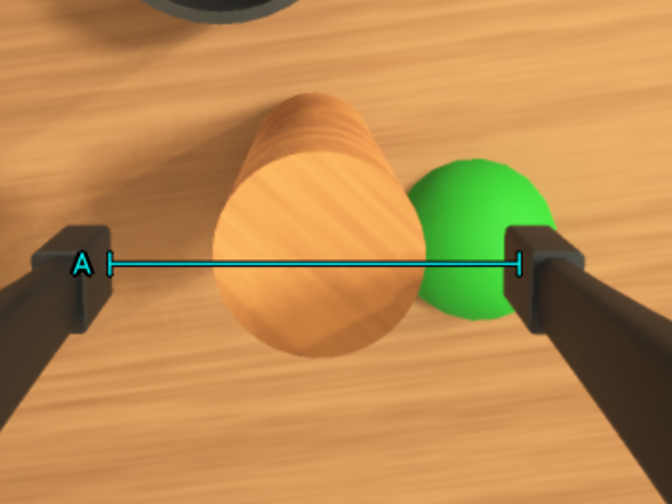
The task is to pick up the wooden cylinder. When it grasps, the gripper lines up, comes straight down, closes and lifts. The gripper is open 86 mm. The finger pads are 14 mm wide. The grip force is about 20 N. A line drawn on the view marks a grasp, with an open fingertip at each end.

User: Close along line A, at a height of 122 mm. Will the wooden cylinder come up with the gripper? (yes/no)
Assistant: no
